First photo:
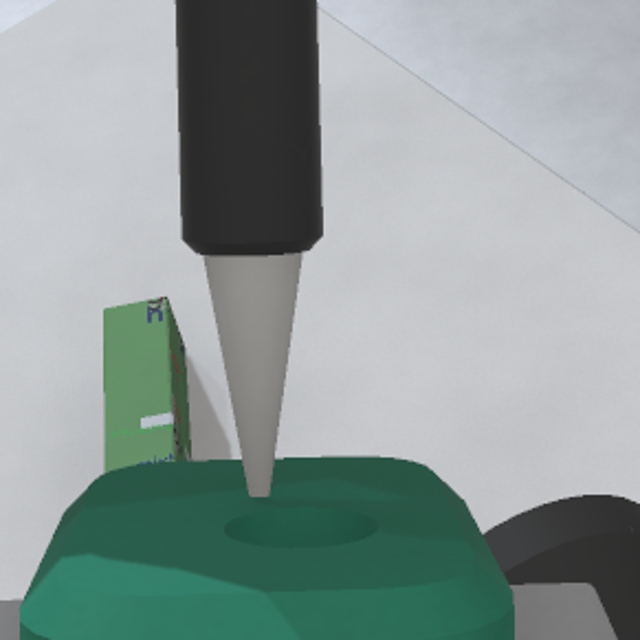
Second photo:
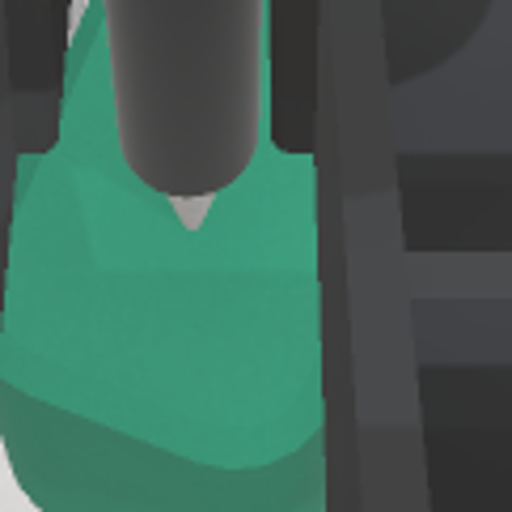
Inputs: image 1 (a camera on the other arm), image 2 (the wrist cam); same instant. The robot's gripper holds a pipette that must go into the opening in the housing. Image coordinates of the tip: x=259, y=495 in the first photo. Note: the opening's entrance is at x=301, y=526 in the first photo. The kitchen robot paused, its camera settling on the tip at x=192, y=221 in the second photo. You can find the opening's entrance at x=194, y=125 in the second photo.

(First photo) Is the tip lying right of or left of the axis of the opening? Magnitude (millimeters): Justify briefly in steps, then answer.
Tip at x=259, y=495, opening at x=301, y=526
Gap along the axis ≈ 0.4 mm
Pushed straight in, it lands at x=259, y=500
Its miss has a component of 41.5 px left
Scale that way ≈ 14.12 px/mm
Offset = 41.5 / 14.12 = 2.9 mm
Final answer: left, 2.9 mm
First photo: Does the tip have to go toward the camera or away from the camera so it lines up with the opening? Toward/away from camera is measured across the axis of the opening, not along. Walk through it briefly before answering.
The first photo: tip at x=259, y=495, opening at x=301, y=526
The second photo: tip at x=192, y=221, opening at x=194, y=125
Let g be the gap along the axis, d the offset away from the first photo's camera, and s the offset to the right in the first photo
s ≈ -2.9 mm
In the first photo it looks 2.3 mm out along the axis: 0.97 g + 0.25 d = 2.3
In the second photo it looks -7.4 mm out along the axis: 0.38 g - 0.84 d + 0.37 s = -7.4
Solving: g = 0.4 mm, d = 7.7 mm
Final answer: toward
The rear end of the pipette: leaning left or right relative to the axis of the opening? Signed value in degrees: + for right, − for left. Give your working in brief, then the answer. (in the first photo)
Tip at x=259, y=495
30 mm back along its center line: x=248, y=85
If it were straight, that would be at x=248, y=85
The difference has a component of 0.0 px right
At about 13.63 px/mm, that's 0.0 / 13.63 = 0.0 mm
Its rear end leans asin(0.0 / 30) = 0° that way
Final answer: 0
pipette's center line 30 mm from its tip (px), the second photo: x=185, y=65
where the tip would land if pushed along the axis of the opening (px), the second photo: x=192, y=223
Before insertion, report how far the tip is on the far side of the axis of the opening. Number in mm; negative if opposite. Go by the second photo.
-8.2
